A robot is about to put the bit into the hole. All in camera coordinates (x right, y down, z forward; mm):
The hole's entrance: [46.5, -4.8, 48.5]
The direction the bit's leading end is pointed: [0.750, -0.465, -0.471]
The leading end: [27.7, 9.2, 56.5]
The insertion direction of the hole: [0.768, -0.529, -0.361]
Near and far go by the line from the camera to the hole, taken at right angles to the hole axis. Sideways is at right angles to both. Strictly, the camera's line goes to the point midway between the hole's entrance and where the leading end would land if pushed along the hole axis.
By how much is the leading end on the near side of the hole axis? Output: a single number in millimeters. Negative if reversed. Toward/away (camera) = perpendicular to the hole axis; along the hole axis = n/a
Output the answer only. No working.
1
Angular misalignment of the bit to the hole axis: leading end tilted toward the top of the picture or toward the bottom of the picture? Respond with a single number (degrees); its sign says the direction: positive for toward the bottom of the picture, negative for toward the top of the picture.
5
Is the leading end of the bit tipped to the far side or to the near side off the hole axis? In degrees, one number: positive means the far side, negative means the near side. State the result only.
-6
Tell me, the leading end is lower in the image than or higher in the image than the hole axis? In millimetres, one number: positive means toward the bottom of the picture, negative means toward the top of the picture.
1
